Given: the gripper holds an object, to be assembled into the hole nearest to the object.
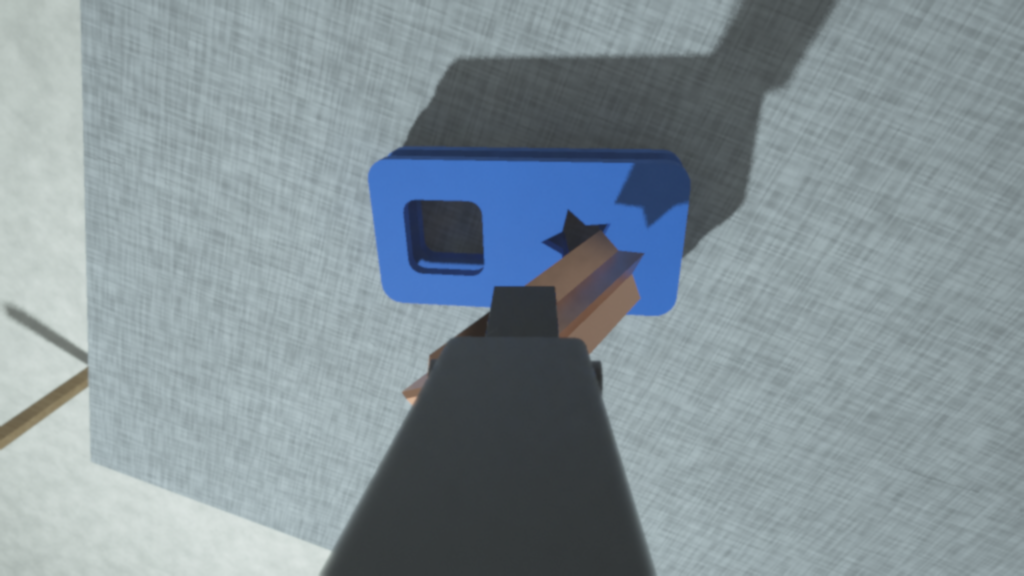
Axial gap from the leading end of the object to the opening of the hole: 17.8 mm
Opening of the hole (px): (578, 243)
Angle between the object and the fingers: 30°
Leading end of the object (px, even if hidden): (612, 267)

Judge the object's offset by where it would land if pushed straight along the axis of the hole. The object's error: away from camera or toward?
Away from the camera.

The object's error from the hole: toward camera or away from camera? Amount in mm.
Away from camera, 0.7 mm.
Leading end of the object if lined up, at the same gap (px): (576, 264)
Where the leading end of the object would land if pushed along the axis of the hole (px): (611, 245)

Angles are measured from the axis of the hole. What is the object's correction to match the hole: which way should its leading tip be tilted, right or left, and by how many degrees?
Left, 24 degrees
